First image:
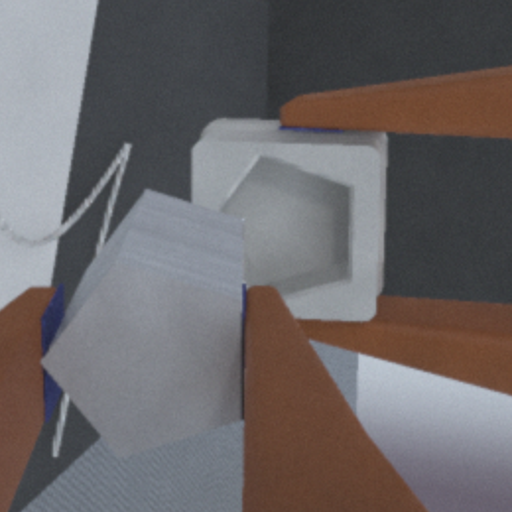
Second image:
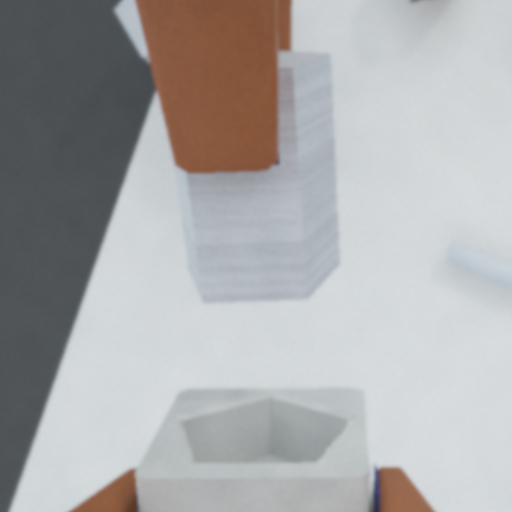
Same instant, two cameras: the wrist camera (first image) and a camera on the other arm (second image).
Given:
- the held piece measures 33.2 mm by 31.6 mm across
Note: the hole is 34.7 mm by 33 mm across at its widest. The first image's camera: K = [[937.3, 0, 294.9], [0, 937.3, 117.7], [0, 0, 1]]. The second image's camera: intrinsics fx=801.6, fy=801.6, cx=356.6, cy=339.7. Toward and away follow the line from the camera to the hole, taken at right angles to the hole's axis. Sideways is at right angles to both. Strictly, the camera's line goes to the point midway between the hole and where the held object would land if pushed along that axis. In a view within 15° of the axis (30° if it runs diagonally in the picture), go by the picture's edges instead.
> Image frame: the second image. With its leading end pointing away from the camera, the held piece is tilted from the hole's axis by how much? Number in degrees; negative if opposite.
7.7
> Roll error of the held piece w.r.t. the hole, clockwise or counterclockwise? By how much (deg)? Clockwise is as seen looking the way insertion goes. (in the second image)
0.0 degrees
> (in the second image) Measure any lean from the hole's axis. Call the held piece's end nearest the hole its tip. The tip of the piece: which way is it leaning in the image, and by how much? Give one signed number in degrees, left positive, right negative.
-2.9°
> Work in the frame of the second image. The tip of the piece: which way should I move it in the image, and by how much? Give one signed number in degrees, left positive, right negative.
2.9°
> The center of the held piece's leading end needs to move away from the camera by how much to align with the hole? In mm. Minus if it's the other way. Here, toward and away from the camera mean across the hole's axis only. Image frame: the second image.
-20
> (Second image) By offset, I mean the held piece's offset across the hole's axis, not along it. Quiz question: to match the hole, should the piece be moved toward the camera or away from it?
Toward it
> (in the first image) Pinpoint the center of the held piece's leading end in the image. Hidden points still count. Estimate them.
(174, 267)
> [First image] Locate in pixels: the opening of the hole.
(284, 231)
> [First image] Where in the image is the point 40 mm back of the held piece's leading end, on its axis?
(154, 352)
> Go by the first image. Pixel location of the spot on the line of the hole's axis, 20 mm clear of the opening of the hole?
(274, 257)
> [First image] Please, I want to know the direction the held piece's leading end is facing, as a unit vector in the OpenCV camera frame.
[-0.05, -0.18, 0.98]
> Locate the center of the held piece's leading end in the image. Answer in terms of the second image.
(262, 275)
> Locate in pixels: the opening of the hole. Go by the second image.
(263, 427)
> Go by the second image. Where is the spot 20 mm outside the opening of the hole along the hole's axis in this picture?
(259, 330)
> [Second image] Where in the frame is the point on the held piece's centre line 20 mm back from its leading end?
(253, 182)
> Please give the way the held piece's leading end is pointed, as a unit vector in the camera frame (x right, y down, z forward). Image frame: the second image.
[0.03, 0.90, 0.43]
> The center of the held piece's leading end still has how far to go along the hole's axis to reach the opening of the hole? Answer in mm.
26 mm
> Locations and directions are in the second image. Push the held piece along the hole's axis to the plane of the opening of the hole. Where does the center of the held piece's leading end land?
(266, 390)
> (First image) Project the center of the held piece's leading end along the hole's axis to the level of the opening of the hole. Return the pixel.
(199, 233)
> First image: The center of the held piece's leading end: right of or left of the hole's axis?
Left
